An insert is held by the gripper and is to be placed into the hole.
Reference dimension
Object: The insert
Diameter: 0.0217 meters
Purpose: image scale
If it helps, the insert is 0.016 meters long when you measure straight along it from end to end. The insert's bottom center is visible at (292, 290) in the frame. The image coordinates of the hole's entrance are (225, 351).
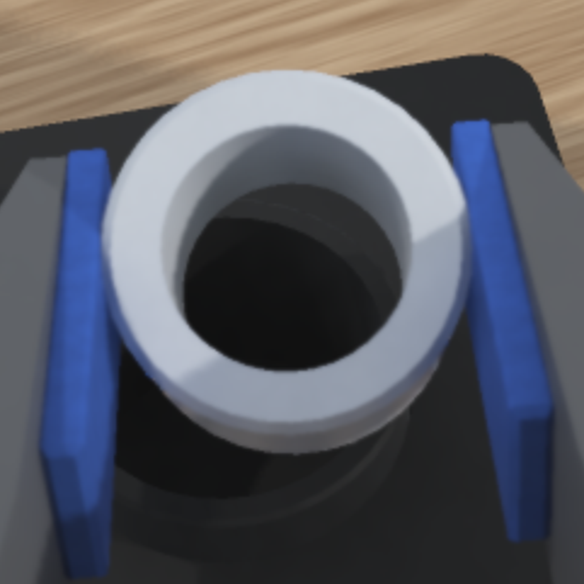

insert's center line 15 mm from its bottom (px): (287, 249)
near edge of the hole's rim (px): (235, 497)
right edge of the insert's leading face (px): (454, 276)
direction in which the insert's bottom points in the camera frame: [-0.03, 0.18, 0.98]
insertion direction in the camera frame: [-0.02, 0.54, 0.84]
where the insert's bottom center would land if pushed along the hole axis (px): (295, 344)
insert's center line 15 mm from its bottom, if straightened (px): (286, 160)
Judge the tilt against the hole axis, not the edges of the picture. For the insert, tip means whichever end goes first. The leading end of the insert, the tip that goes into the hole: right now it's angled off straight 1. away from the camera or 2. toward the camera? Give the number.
1
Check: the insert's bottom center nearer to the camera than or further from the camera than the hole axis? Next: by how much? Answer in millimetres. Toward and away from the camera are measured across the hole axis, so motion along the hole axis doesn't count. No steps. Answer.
further, 0.1 mm
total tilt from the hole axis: 22.0 degrees
